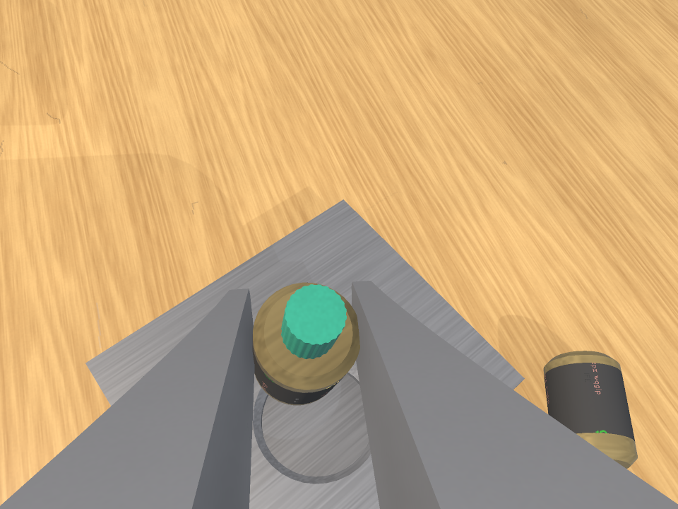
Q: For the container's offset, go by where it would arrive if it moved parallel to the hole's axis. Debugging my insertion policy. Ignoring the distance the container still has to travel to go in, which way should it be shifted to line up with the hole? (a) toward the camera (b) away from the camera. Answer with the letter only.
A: a
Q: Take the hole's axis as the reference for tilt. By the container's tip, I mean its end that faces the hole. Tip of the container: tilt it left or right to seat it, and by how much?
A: Right by 6°
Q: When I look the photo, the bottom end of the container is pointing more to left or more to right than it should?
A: left
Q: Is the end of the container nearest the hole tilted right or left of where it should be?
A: left
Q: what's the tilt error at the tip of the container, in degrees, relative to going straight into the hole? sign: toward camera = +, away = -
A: -10°
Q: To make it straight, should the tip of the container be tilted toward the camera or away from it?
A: The tip should be tilted 10° toward the camera.
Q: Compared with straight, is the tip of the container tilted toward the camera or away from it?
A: The tip is tilted 10° away from the camera.
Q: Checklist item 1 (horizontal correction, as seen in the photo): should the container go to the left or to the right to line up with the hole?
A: Right
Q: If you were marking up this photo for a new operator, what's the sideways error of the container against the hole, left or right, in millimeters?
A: Left, 4 mm
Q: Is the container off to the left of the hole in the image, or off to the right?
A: It's off to the left.
